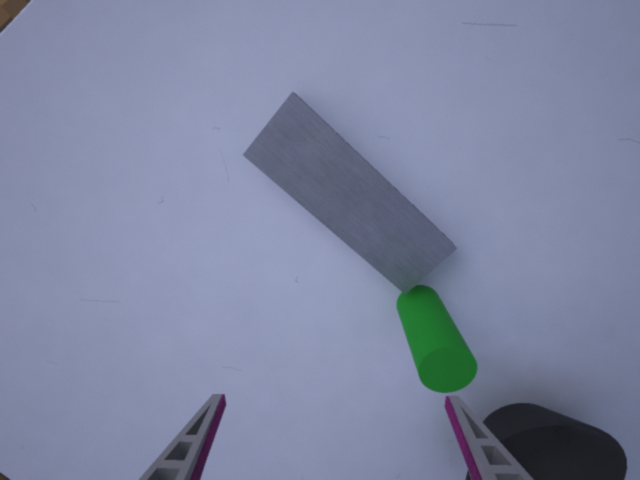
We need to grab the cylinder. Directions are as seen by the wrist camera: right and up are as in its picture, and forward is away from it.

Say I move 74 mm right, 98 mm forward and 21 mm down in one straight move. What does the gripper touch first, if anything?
Nothing

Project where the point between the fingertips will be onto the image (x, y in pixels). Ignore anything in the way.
[438, 363]

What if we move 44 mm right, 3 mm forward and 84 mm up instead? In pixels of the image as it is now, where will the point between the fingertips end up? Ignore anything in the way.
[446, 182]

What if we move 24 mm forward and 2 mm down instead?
[331, 380]

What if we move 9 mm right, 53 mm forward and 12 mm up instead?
[346, 331]

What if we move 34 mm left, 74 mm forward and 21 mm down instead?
[272, 376]

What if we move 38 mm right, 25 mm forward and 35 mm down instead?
[414, 449]

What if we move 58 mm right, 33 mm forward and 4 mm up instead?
[451, 359]

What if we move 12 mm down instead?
[334, 430]
